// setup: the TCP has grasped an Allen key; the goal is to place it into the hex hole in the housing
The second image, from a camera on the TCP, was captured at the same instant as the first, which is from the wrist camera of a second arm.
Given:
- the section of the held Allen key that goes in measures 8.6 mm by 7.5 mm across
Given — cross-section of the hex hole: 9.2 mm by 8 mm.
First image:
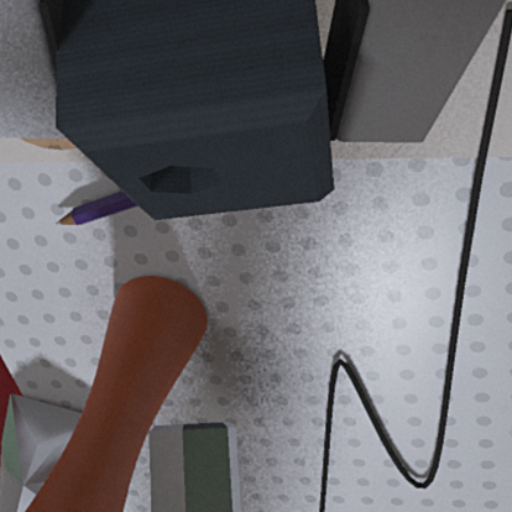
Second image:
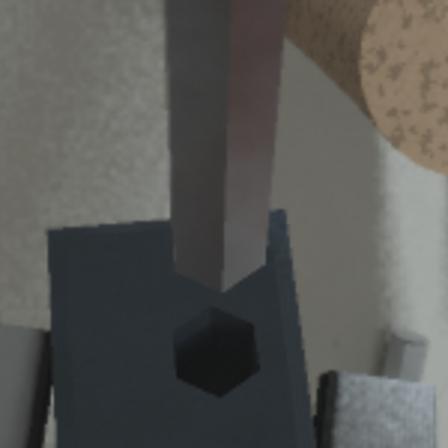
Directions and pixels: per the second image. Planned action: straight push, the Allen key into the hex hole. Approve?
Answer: Yes. It's lined up and straight, so guide it straight in.
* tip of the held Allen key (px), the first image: (192, 423)
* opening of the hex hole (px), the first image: (181, 180)
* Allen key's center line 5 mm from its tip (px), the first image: (195, 479)
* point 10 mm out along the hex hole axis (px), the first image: (185, 273)
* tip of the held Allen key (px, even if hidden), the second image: (217, 246)
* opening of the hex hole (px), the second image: (215, 351)
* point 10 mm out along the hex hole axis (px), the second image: (216, 311)
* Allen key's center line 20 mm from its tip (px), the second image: (219, 135)
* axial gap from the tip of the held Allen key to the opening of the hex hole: 24.5 mm
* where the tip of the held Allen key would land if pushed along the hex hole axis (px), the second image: (215, 351)
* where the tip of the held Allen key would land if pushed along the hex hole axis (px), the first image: (181, 180)
